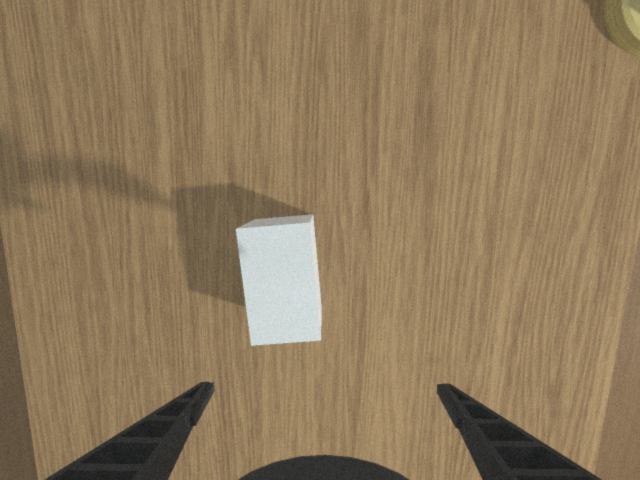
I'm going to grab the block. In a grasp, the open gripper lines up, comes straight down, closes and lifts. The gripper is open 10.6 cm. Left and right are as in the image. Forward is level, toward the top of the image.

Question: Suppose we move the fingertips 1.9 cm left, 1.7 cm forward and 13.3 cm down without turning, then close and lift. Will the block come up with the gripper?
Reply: Yes
